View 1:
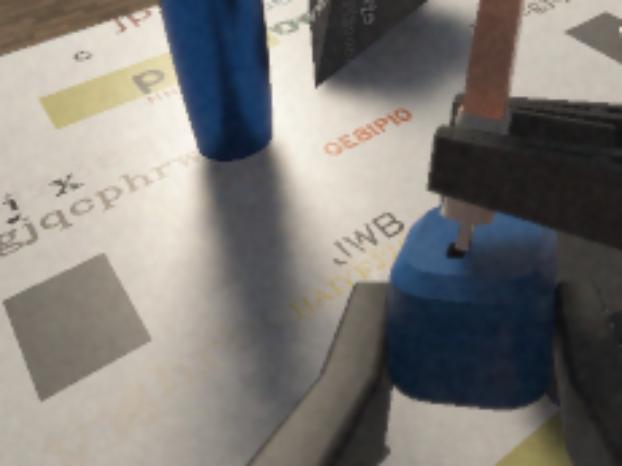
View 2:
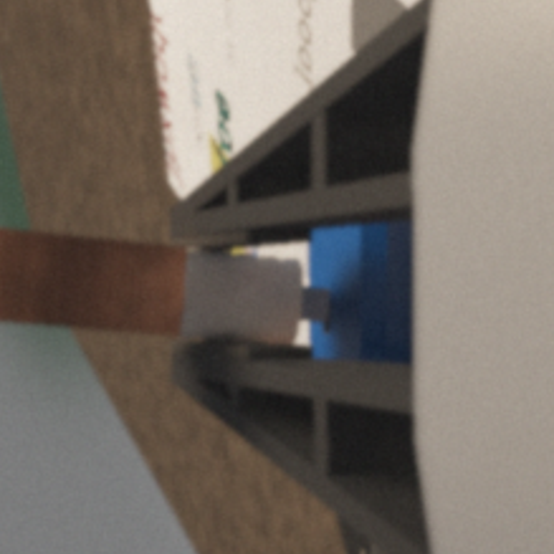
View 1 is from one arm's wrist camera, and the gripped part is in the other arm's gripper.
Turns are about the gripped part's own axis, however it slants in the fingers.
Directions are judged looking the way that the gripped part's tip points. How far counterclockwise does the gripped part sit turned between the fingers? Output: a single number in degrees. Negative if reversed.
0
